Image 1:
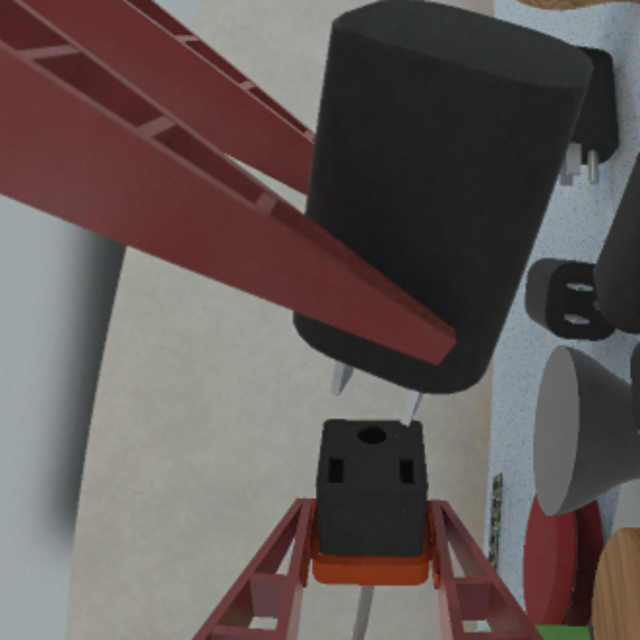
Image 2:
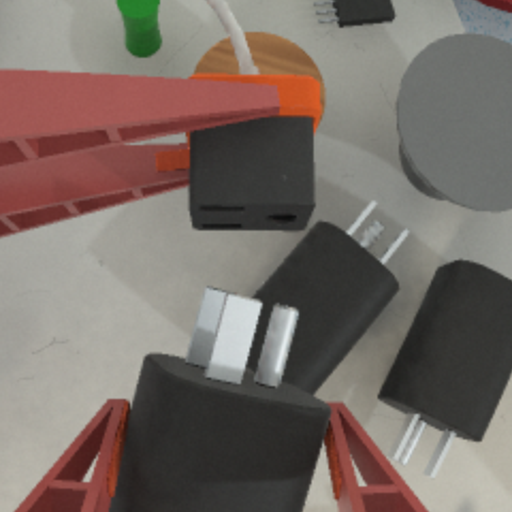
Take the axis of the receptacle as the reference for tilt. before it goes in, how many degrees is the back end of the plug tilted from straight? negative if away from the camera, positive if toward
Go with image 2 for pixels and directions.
-8.9°
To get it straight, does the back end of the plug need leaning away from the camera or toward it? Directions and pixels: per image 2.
Toward the camera
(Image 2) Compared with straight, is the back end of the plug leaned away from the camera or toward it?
Away from the camera
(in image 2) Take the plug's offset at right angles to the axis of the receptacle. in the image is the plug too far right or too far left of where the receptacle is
too far right
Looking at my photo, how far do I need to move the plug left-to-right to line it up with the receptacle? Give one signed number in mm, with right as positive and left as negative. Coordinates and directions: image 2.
-2 mm
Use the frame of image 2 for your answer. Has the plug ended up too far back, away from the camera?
Yes
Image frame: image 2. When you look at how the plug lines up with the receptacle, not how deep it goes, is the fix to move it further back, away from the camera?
No
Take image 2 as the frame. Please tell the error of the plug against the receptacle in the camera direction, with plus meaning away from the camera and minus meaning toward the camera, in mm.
+2 mm
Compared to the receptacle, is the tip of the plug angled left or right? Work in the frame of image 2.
Right.
